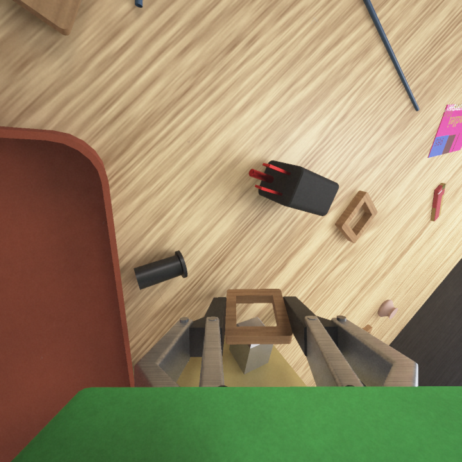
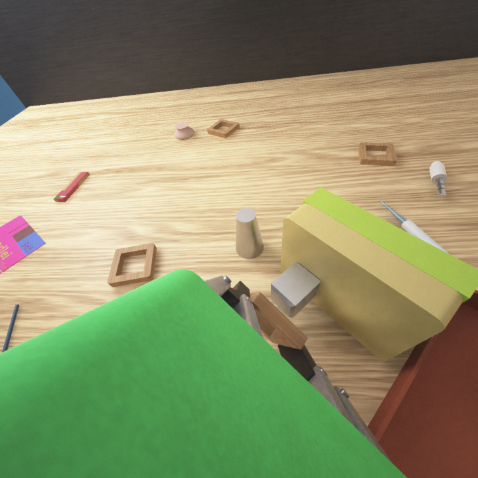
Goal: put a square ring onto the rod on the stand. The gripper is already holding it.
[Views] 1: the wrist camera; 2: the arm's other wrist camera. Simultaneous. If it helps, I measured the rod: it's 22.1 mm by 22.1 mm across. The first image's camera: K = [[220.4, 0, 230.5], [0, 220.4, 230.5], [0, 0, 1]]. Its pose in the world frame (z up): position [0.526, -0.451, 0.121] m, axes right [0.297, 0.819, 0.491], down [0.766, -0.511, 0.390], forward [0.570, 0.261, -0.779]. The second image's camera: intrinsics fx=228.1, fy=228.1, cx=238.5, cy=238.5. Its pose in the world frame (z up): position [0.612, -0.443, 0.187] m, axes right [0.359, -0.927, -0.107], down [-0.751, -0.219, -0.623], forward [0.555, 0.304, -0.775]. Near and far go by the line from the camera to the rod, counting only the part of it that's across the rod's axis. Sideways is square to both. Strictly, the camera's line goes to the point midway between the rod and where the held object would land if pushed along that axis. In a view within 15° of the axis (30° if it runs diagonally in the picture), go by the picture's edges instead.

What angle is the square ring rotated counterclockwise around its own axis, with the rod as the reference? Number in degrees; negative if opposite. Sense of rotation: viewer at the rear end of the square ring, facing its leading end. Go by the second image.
-30
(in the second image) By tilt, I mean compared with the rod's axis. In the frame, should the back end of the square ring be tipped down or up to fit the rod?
up
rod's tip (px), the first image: (254, 329)
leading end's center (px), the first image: (255, 317)
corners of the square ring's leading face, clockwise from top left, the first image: (227, 296), (279, 296), (292, 344), (225, 344)
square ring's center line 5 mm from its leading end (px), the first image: (255, 312)
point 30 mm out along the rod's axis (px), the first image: (262, 295)
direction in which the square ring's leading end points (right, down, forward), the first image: [0.03, 0.89, 0.45]
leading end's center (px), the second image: (269, 315)
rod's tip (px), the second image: (279, 302)
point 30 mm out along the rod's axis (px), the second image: (247, 332)
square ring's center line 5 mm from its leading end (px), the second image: (265, 321)
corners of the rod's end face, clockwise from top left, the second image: (270, 288), (290, 306), (288, 316), (270, 299)
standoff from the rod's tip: 11 mm
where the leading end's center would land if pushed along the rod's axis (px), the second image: (281, 304)
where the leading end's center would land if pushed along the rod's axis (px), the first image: (252, 329)
